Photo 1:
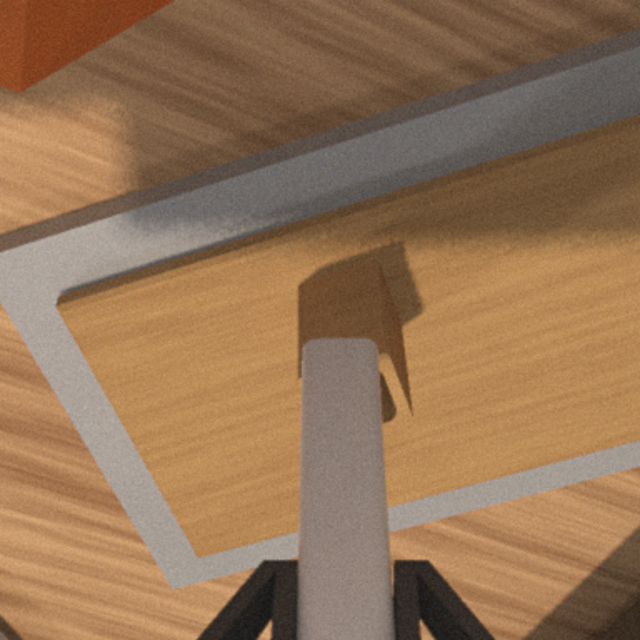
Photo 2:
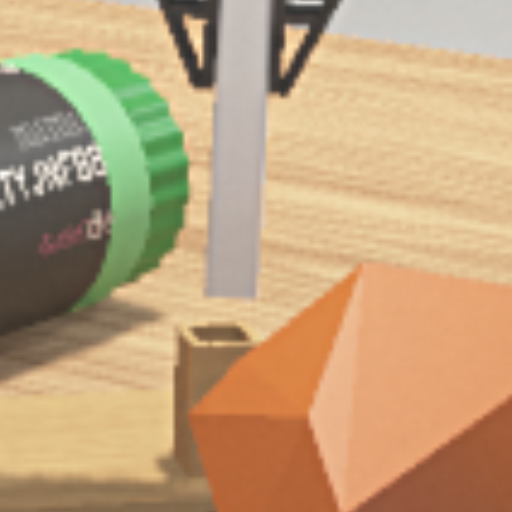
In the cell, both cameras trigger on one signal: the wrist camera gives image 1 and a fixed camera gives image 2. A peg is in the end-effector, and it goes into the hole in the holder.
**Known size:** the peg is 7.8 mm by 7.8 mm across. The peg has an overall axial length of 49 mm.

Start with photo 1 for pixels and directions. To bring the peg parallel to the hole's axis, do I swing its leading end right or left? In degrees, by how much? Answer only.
left, 1°
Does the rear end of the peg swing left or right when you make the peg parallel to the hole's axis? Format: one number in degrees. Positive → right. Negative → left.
+1
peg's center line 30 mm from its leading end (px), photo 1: [344, 581]
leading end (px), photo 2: [231, 292]
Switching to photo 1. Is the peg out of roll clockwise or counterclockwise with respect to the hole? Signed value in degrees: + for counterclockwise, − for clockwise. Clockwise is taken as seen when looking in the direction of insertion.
-18
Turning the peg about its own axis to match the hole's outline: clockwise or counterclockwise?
counterclockwise
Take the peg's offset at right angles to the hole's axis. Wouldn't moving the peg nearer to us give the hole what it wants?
No
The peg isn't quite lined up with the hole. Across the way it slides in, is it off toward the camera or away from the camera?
toward
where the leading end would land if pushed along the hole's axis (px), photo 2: [229, 359]
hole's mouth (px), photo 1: [356, 402]
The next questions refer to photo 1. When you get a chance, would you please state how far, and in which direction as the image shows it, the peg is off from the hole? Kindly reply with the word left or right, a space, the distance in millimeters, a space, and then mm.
left 1.6 mm
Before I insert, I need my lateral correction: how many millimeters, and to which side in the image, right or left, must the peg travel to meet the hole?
1.6 mm, right
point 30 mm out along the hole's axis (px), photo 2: [225, 140]
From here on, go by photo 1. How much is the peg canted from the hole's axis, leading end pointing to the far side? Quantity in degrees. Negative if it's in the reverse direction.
-2
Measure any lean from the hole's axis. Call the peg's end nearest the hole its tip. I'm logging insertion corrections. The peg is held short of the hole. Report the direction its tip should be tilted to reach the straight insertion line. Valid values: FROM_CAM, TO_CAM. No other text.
FROM_CAM
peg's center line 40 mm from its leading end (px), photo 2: [245, 23]
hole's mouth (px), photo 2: [219, 333]
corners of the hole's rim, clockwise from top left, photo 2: [186, 326], [238, 324], [253, 340], [199, 343]
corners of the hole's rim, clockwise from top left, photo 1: [311, 384], [379, 365], [400, 418], [334, 437]
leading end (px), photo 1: [340, 368]
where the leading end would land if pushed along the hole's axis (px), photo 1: [337, 314]
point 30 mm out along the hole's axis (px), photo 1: [368, 586]
